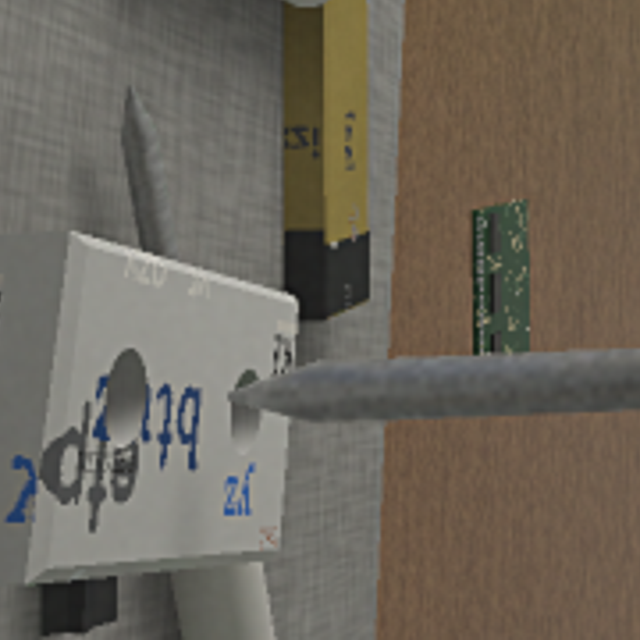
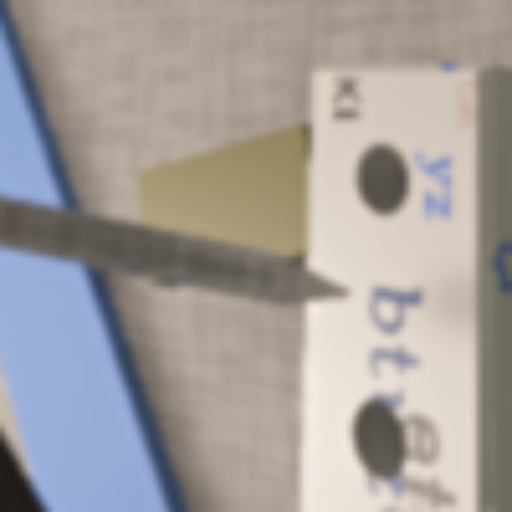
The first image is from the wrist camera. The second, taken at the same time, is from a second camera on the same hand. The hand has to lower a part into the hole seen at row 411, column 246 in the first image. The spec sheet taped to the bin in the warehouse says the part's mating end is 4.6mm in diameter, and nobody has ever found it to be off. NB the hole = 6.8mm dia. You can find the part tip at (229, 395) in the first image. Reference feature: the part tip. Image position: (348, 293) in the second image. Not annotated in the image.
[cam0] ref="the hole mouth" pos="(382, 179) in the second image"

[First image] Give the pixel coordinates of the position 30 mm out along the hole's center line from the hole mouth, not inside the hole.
(598, 396)

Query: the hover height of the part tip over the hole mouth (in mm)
2.8 mm

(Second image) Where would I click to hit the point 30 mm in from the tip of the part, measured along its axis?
(50, 231)

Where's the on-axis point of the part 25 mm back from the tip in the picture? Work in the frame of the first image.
(543, 383)

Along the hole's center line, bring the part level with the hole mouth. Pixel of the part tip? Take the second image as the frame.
(375, 299)

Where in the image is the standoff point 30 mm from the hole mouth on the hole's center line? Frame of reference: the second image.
(90, 116)

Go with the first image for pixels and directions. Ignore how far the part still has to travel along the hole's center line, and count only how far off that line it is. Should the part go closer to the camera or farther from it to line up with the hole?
Farther

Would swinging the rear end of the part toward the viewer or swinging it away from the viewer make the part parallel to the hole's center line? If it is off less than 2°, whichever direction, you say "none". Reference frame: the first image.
none

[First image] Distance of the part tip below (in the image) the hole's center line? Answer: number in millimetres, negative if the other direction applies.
-1.2

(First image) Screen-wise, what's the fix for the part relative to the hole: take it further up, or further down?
Take it further down on the screen.

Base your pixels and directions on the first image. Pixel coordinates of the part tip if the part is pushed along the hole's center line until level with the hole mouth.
(194, 397)
